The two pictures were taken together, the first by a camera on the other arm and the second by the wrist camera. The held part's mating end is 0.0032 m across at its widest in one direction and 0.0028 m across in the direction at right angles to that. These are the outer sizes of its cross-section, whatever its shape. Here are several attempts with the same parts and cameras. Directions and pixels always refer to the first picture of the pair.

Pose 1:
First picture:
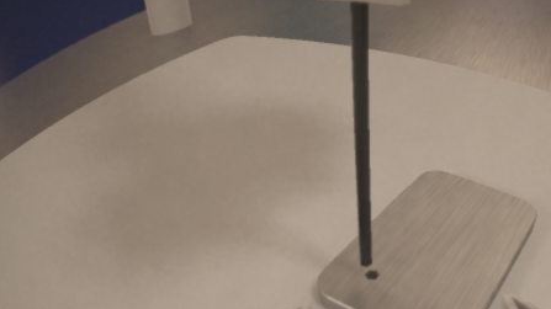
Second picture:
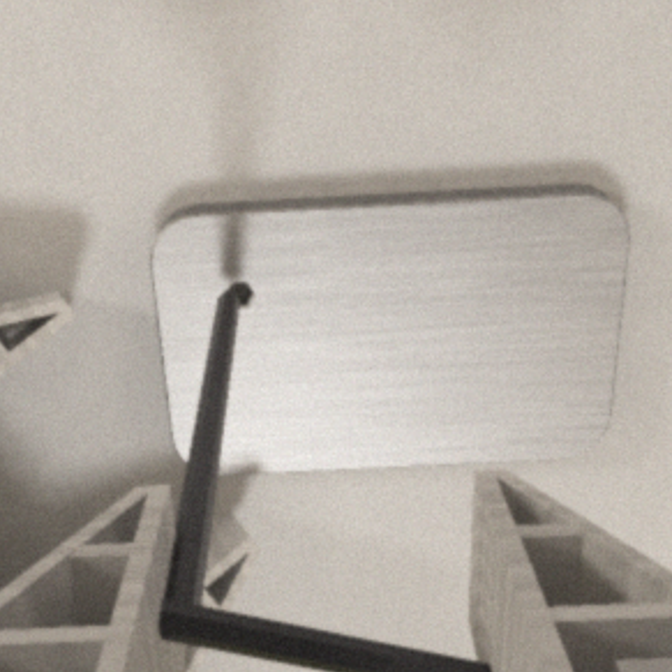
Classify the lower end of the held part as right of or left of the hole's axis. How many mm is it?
Left, 1 mm
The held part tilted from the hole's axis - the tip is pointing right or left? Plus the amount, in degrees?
0.0°
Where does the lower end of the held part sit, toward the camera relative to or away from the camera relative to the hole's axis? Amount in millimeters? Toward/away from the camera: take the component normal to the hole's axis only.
Toward, 1 mm
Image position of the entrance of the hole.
(372, 273)

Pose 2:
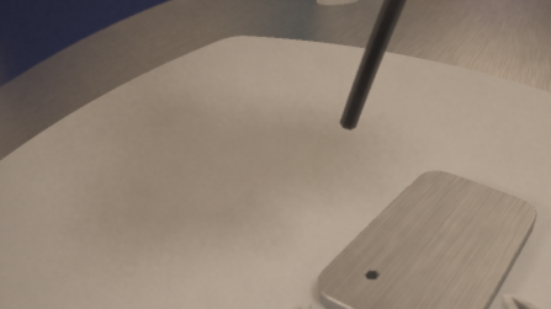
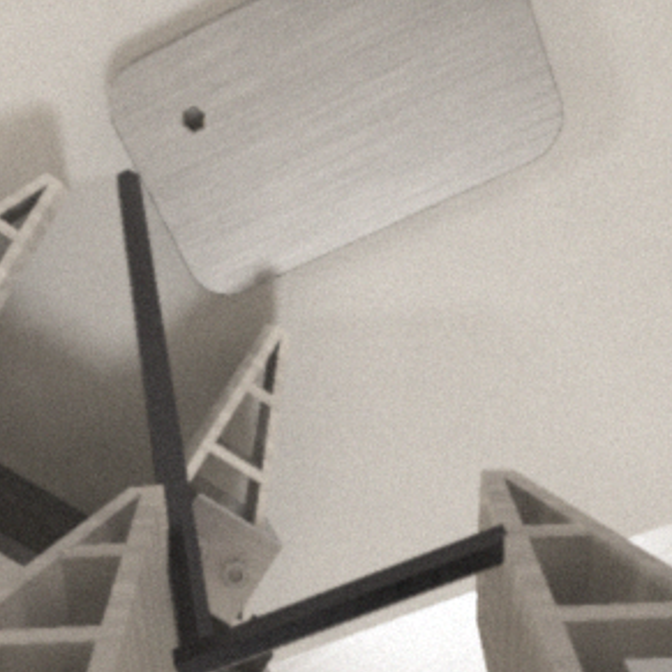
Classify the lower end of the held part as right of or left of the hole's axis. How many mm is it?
Left, 4 mm
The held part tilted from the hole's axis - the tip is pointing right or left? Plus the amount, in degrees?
Left, 17.9°
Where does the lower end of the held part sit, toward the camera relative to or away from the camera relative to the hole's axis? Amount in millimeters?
Toward, 2 mm
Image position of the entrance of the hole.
(372, 273)

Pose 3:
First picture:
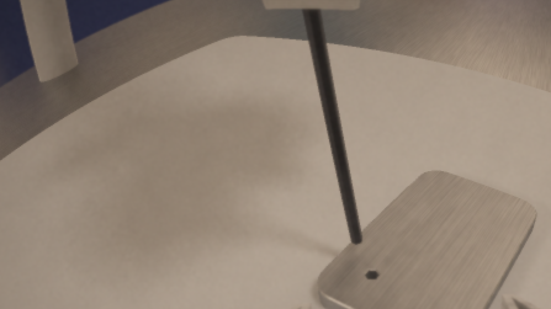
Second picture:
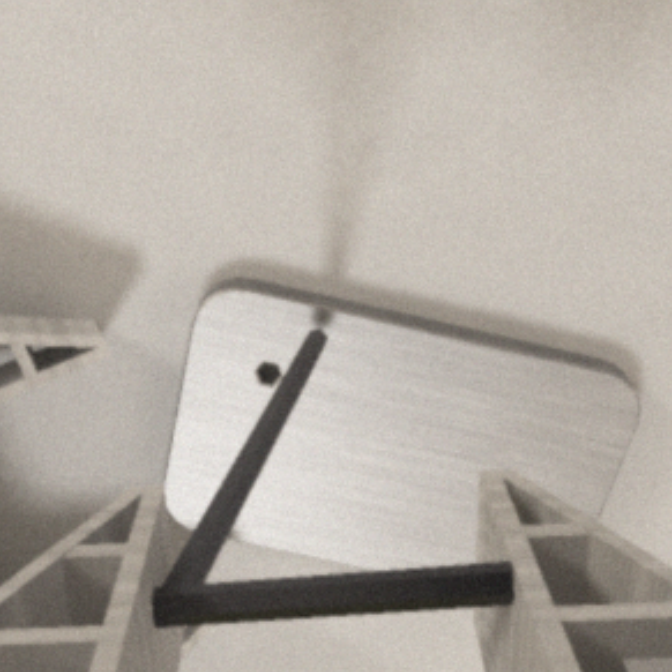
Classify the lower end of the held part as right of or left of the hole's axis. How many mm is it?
Left, 4 mm
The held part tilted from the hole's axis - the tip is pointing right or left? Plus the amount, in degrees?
Right, 5.9°
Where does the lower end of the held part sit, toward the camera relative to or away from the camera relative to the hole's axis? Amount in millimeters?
Away, 9 mm
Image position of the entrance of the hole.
(372, 273)
